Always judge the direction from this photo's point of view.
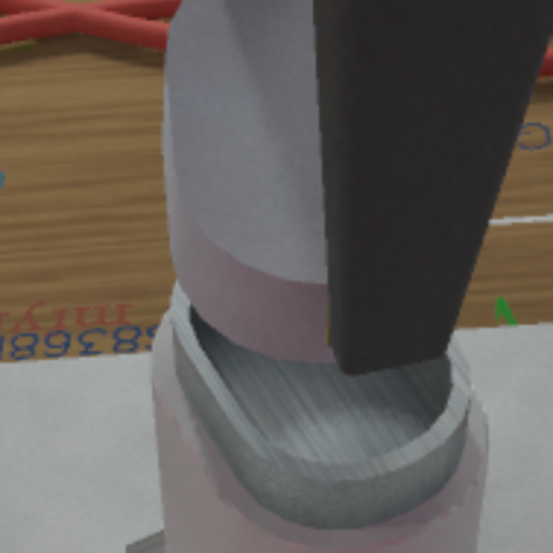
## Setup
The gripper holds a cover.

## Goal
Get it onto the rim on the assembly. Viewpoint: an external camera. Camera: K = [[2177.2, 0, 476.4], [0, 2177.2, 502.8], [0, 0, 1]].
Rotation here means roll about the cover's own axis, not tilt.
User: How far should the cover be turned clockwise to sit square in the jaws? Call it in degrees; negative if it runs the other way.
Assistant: -11
